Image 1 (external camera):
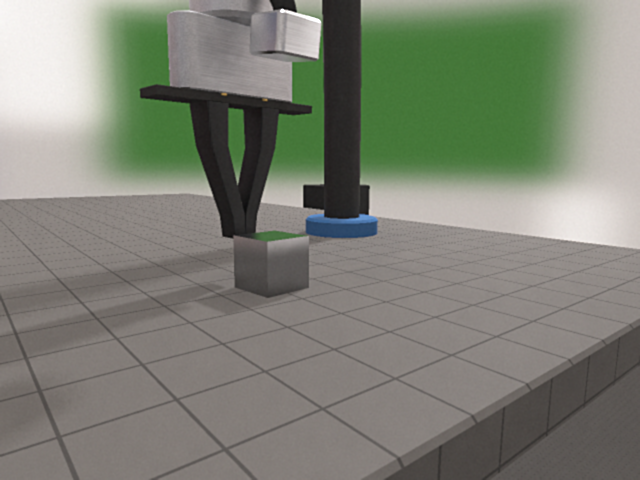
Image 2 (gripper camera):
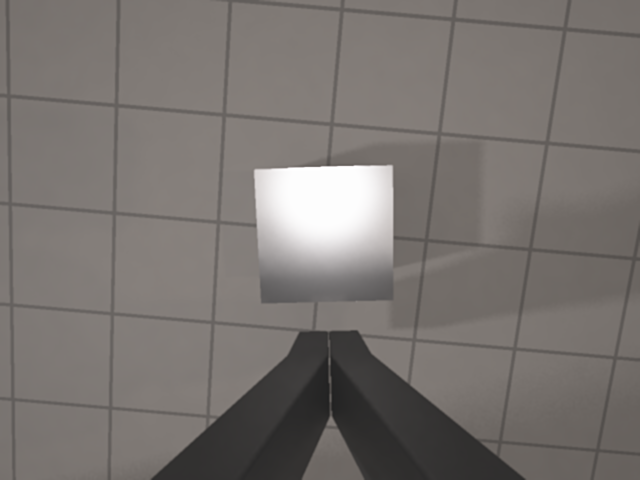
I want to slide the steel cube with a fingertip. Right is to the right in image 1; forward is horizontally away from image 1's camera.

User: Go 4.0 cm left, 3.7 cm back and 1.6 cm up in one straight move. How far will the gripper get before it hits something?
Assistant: All the way
